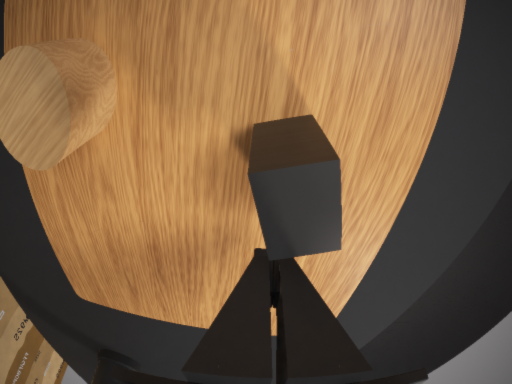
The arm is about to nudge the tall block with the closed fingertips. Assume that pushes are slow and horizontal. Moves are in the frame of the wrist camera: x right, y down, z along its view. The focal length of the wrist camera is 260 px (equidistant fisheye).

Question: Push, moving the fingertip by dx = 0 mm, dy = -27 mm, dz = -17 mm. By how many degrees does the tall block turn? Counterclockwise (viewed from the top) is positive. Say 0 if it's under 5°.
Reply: -13

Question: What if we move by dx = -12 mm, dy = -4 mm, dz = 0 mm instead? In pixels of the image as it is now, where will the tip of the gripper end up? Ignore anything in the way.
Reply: [252, 251]

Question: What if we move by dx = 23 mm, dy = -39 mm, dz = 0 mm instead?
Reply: [313, 190]
